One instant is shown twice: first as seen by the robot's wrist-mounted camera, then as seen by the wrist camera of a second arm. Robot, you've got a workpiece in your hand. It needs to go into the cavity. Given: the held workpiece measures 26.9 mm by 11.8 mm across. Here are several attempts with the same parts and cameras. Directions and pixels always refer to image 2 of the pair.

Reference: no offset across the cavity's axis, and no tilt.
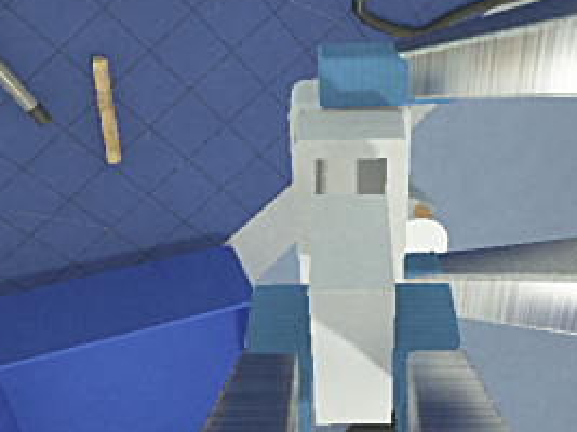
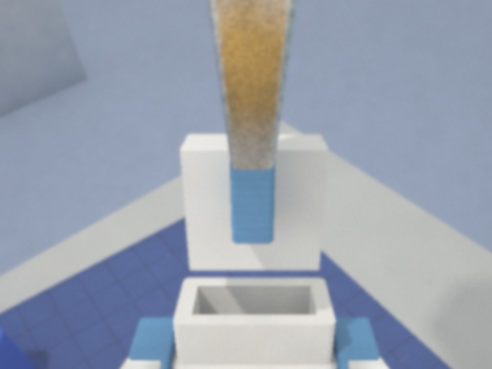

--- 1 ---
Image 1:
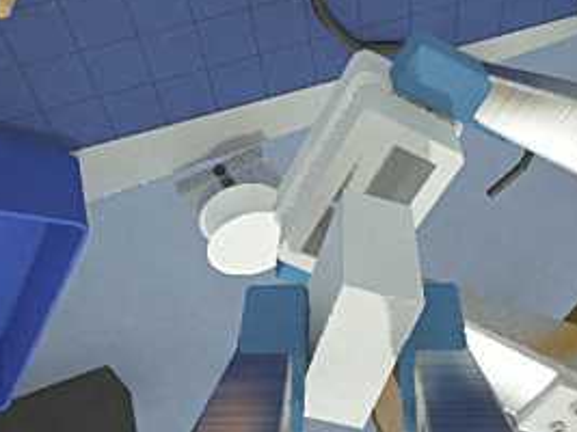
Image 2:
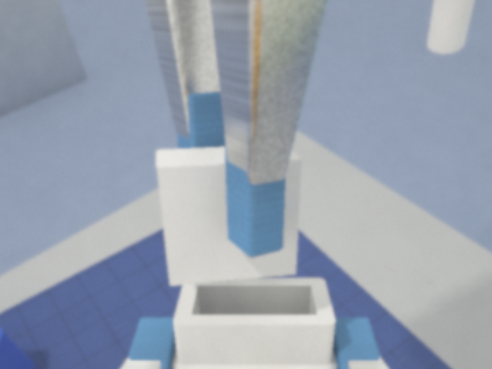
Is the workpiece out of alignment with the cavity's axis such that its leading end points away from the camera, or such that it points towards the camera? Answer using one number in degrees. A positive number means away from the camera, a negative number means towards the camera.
0.0
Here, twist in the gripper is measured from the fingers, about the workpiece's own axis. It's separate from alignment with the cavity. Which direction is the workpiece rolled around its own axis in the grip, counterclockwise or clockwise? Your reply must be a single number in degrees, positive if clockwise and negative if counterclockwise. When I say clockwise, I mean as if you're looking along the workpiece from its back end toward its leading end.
+18.7
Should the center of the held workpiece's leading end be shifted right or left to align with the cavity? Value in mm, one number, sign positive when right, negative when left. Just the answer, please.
+5.4
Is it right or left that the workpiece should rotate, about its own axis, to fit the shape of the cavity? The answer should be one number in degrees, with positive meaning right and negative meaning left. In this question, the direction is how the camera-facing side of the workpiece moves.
-10.4
